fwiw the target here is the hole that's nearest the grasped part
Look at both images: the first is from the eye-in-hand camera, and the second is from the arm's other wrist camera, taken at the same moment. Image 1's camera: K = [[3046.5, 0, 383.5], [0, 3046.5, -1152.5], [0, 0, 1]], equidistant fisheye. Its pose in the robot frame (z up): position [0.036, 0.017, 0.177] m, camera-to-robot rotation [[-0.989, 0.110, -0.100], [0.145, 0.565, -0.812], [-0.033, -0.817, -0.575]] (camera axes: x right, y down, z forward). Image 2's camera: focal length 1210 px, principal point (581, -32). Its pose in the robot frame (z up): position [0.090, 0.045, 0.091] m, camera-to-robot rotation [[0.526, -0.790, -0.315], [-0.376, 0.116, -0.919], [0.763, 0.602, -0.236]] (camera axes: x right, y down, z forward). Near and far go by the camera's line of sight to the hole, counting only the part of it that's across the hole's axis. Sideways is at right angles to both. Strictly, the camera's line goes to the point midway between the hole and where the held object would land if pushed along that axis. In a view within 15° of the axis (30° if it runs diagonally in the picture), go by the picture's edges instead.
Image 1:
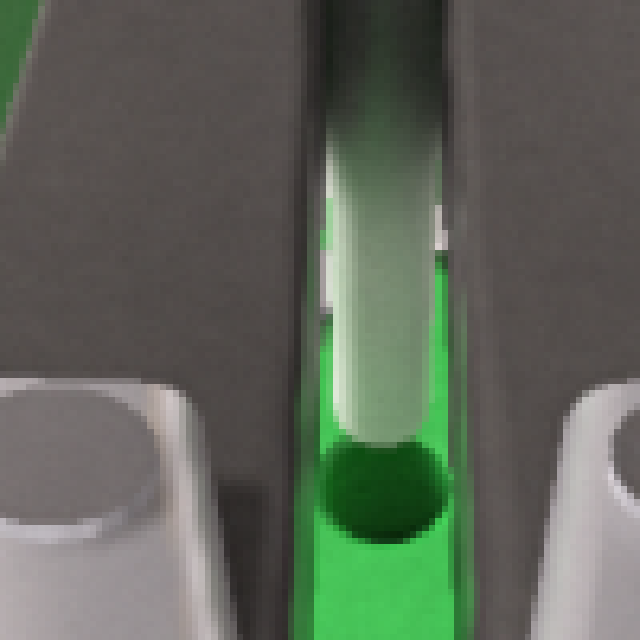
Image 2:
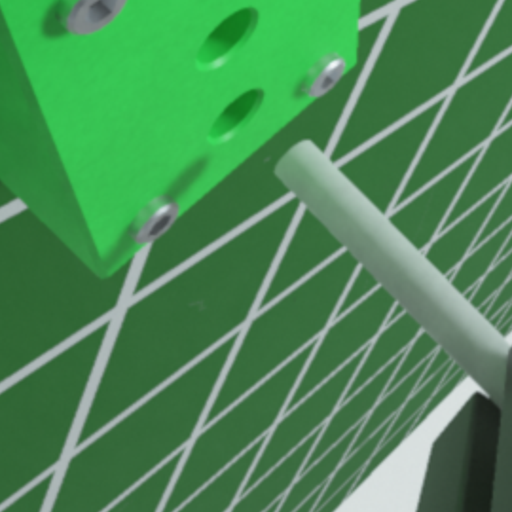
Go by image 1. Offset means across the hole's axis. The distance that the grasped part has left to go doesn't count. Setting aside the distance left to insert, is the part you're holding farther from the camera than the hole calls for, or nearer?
Farther

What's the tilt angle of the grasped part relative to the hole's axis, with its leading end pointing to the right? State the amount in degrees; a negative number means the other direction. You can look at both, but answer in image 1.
-2

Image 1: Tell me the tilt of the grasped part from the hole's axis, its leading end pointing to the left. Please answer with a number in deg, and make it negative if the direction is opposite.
2

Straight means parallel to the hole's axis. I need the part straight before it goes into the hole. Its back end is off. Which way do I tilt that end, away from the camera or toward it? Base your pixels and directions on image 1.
Away from the camera.

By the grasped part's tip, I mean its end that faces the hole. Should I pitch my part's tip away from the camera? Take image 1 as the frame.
No.
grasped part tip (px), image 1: (382, 402)
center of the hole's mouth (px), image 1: (386, 485)
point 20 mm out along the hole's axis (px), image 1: (369, 277)
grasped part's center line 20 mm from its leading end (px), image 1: (383, 201)
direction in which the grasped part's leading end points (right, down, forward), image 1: [0.00, 0.78, 0.62]
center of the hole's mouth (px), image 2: (236, 116)
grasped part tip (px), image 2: (292, 157)
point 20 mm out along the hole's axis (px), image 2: (405, 269)
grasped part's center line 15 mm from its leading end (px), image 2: (411, 280)
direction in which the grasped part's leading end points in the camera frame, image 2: [-0.72, -0.63, 0.29]
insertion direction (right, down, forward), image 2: [-0.76, -0.60, 0.24]
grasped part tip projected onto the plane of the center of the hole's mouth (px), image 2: (245, 114)
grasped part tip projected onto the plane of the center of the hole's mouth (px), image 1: (386, 459)
